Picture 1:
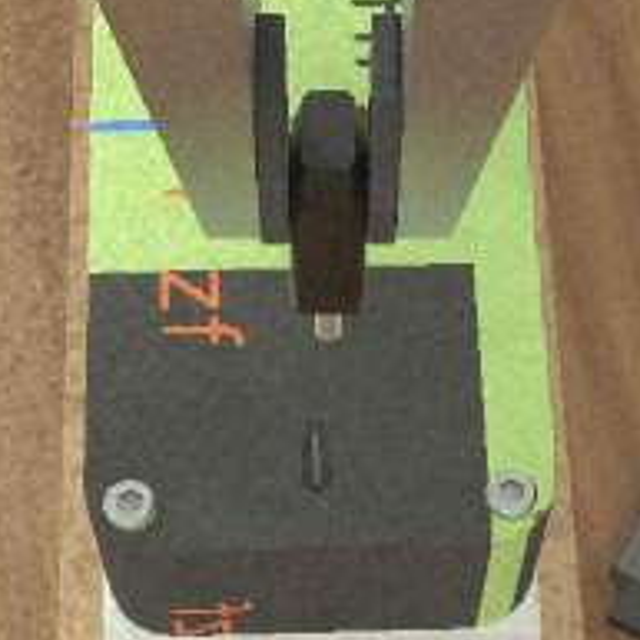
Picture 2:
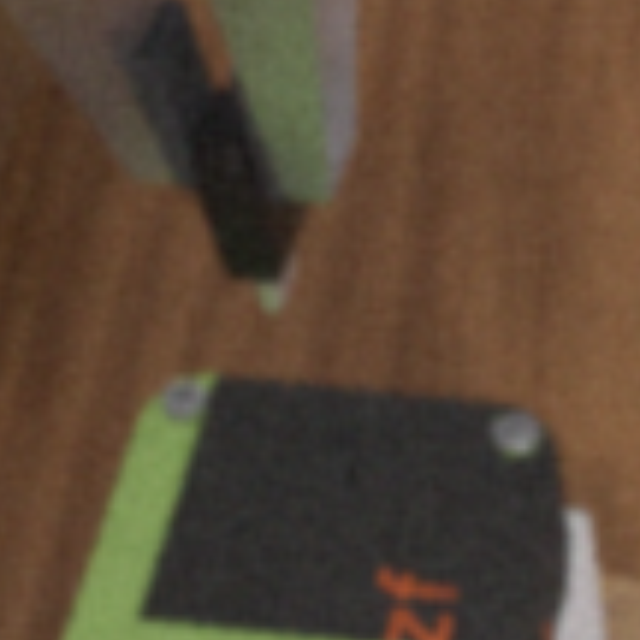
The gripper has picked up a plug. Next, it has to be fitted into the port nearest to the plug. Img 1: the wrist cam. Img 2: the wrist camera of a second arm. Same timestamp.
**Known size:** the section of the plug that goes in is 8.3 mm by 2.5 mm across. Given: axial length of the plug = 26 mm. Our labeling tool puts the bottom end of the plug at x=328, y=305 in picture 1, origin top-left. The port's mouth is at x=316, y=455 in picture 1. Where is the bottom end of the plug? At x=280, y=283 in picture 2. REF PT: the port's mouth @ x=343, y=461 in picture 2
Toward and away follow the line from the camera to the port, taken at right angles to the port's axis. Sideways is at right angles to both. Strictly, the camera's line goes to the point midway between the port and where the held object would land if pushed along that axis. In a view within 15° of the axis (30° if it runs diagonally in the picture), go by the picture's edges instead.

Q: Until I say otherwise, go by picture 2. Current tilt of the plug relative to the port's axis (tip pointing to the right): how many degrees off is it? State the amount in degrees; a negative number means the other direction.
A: 0

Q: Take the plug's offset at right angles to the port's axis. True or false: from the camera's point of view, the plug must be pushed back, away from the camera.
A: False

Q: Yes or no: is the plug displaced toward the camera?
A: No
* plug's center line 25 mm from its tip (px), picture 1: x=328, y=139
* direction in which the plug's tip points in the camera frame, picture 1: [0.00, 0.36, 0.93]
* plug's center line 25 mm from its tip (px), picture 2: x=228, y=125
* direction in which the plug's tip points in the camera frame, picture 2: [0.01, 0.51, 0.86]
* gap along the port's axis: 33.3 mm
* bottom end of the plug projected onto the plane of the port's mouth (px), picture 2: x=335, y=450
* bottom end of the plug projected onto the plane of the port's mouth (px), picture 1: x=328, y=467
